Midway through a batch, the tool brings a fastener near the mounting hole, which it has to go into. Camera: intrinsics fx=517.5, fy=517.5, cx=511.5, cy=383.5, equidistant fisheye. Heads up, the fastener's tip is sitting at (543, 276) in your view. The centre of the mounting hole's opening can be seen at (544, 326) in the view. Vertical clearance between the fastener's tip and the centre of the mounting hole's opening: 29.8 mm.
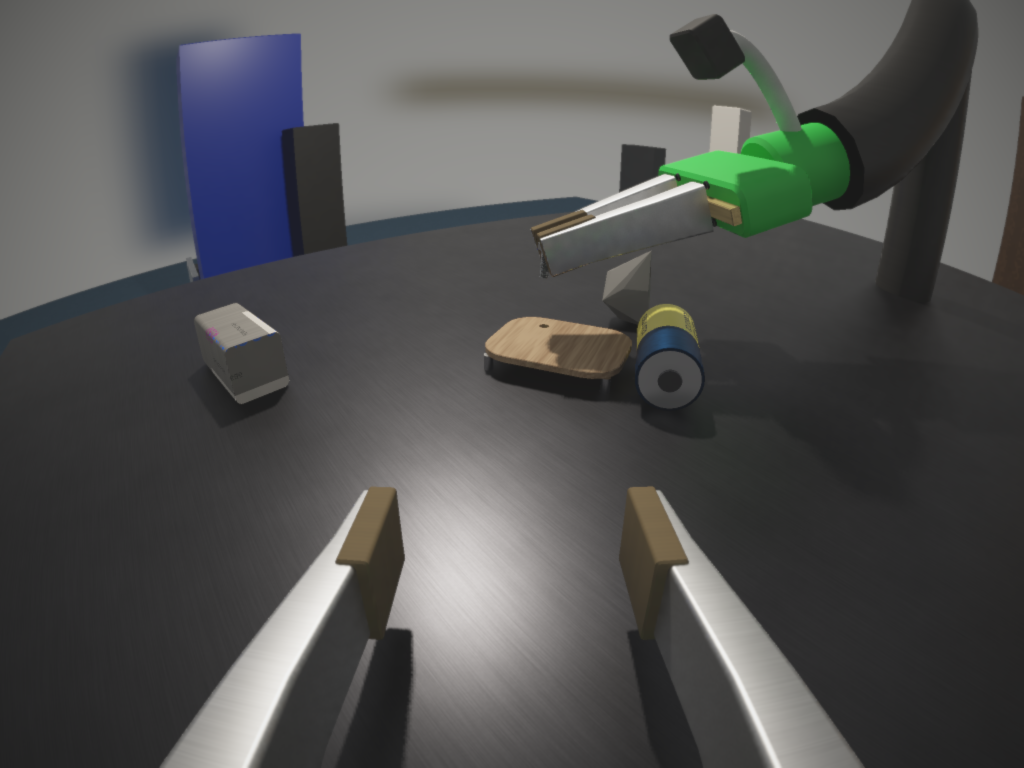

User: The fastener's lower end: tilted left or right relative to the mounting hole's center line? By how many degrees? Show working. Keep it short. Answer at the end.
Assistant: Lower end at (543, 276)
10 mm back along its center line: (545, 260)
If it were straight, that would be at (544, 259)
The difference has a component of 0.8 px right
At about 1.82 px/mm, that's 0.8 / 1.82 = 0.4 mm
Its top leans asin(0.4 / 10) = 2° that way, so its lower end points left
Answer: 2° left
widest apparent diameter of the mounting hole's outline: 10 px
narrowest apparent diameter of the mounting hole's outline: 4 px
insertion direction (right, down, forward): [-0.01, 0.88, 0.48]
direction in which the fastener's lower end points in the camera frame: [-0.04, 0.79, 0.61]
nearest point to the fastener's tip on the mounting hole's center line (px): (545, 276)
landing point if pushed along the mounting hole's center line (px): (542, 326)
